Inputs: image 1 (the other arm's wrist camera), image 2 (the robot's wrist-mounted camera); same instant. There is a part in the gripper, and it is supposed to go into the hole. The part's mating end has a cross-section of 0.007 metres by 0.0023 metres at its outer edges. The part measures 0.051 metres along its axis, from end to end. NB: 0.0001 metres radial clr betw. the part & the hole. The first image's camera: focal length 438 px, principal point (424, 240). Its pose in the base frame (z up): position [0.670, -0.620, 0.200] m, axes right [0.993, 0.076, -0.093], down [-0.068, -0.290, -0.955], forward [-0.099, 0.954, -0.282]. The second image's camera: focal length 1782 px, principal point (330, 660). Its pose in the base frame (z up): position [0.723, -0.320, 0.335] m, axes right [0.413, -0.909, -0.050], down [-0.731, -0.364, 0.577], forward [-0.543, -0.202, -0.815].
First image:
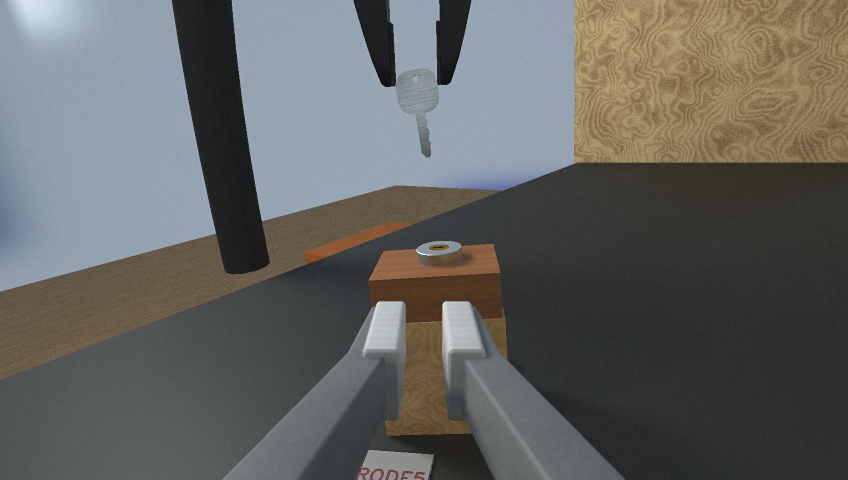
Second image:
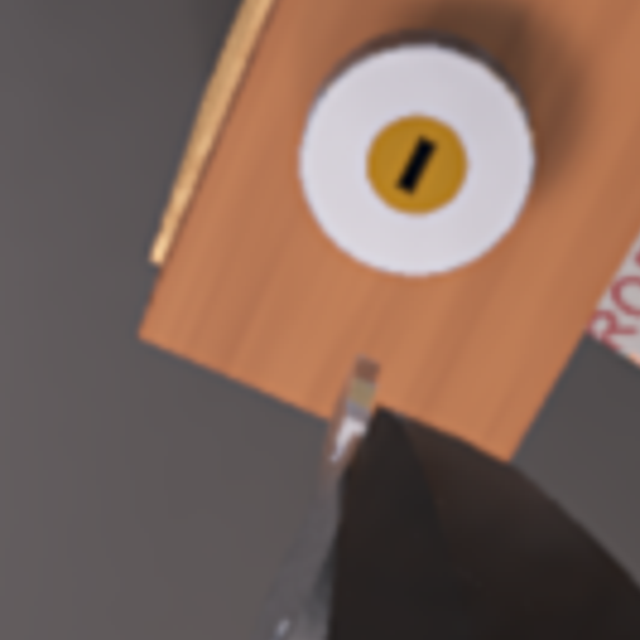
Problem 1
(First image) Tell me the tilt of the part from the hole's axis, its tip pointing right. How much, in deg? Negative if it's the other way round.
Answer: +4.5
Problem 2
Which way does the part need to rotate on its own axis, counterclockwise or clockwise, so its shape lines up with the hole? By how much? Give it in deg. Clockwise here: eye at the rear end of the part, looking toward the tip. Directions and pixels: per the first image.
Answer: clockwise, 0.5°
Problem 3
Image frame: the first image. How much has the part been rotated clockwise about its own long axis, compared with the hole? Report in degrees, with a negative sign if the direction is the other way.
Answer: -0.5
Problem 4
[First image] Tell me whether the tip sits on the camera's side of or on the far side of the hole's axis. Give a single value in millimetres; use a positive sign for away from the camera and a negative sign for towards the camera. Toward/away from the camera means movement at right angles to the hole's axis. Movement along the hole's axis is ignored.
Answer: +4.5
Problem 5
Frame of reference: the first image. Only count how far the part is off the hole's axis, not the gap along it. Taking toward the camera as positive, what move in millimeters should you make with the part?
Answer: 4.5 mm
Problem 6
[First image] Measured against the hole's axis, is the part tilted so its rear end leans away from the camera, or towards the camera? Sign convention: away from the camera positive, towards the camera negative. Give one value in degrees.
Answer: +3.4
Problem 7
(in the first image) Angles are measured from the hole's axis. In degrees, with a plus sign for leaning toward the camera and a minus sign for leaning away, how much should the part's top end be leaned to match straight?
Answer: +3.4°
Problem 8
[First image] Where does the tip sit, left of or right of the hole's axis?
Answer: left
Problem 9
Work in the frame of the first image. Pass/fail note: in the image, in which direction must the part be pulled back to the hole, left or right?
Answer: Right
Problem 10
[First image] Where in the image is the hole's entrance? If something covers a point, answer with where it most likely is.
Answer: (438, 247)
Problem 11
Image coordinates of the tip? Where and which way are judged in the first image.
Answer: (428, 157)
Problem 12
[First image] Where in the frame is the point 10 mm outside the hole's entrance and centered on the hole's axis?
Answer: (437, 232)
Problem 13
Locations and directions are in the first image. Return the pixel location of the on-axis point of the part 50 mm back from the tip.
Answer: (414, 72)
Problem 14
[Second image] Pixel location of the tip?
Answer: (363, 365)
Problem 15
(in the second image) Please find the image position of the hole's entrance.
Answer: (416, 165)
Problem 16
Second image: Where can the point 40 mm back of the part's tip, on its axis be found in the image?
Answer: (306, 603)
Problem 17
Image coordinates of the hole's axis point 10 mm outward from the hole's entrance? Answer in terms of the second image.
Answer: (415, 194)
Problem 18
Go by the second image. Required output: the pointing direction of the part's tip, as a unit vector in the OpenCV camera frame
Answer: [0.13, -0.61, 0.78]
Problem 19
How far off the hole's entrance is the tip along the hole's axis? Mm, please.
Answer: 57.0 mm
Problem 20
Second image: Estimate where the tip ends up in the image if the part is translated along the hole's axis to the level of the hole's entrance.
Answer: (379, 163)
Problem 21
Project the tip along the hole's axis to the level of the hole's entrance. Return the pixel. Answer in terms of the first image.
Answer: (436, 245)
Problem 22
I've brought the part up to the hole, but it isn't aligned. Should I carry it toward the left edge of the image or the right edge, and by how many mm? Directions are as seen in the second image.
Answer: The right edge, 4.7 mm
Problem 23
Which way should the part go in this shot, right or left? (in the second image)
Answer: It should go right.
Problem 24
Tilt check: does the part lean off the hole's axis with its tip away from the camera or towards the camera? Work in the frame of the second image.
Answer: towards
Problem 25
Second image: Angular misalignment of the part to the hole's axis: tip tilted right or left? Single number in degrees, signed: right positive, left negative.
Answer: +4.7
